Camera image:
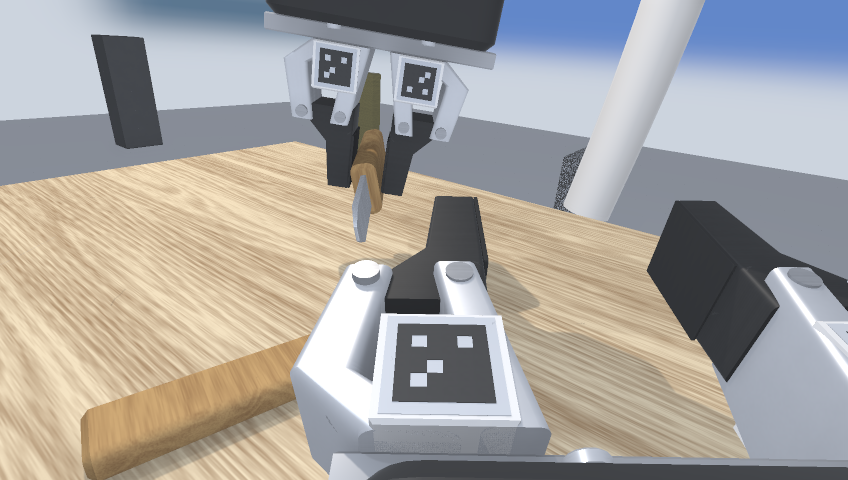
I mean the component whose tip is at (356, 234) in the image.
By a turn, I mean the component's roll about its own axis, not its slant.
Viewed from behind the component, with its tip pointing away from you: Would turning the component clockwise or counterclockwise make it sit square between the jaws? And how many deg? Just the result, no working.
16° counterclockwise

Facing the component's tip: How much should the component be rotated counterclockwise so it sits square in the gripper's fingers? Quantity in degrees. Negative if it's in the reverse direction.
-16
